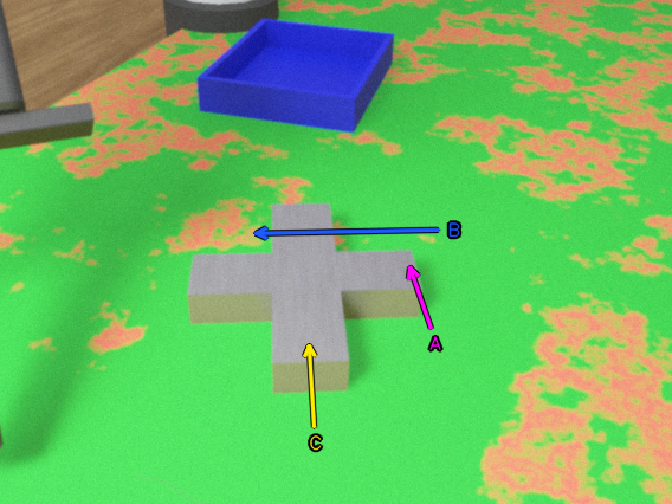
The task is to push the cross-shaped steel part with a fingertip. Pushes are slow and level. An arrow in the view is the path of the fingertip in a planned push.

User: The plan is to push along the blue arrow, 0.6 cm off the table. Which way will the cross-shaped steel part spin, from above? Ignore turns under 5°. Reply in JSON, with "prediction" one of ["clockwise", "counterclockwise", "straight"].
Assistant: {"prediction": "counterclockwise"}
